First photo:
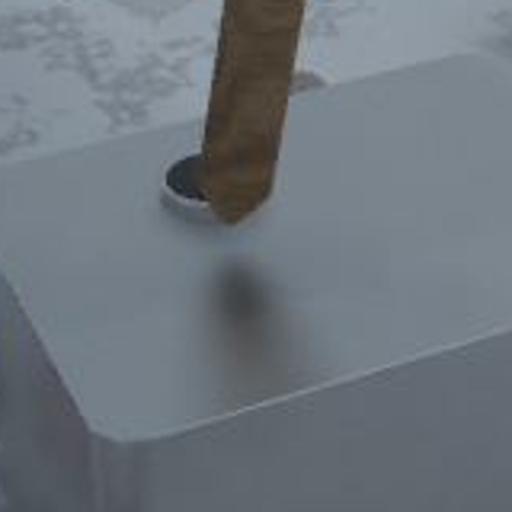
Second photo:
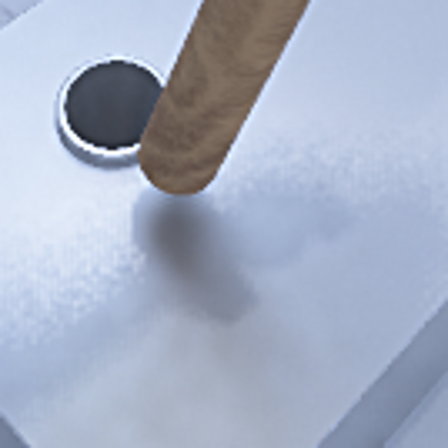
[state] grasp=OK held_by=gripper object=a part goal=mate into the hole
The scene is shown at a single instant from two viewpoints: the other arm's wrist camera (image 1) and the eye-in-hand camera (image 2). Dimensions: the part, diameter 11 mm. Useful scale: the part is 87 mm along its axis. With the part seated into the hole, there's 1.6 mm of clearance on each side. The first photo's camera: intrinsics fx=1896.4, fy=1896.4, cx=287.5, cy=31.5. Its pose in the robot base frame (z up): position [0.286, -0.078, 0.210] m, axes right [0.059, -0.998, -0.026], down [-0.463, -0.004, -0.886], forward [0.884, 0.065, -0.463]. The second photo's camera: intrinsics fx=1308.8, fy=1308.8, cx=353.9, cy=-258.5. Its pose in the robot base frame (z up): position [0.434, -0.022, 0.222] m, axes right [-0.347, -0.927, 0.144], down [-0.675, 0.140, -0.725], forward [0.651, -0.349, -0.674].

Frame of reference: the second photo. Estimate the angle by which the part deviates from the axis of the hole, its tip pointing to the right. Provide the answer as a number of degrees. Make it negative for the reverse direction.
-11
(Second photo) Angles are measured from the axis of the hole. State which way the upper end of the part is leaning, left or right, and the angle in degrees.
Right, 11 degrees
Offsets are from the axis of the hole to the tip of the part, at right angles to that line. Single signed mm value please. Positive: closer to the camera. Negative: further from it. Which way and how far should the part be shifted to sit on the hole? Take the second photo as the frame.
-11.8
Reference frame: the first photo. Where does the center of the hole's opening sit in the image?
[211, 176]
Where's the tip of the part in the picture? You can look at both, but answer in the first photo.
[228, 220]
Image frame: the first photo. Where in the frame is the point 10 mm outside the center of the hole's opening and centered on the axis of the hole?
[208, 119]
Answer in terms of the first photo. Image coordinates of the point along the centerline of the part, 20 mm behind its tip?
[247, 108]
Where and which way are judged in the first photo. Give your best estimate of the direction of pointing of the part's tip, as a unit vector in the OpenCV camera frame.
[-0.15, 0.84, 0.52]
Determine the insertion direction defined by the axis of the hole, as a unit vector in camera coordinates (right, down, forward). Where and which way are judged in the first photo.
[0.03, 0.89, 0.46]
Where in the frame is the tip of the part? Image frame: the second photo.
[167, 180]
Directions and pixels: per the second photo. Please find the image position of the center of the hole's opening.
[115, 104]
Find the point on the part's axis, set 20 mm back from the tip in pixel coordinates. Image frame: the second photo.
[205, 103]
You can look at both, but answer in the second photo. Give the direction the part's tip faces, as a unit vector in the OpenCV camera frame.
[-0.33, 0.69, 0.64]
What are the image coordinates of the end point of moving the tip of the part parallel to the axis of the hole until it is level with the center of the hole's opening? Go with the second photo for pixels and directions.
[166, 183]
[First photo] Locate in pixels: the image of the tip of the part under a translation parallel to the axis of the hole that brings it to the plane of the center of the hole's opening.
[228, 225]
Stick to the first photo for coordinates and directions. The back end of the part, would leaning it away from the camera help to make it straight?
Yes
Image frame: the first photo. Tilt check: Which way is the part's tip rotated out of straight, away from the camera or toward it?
The tip is rotated 5° away from the camera.
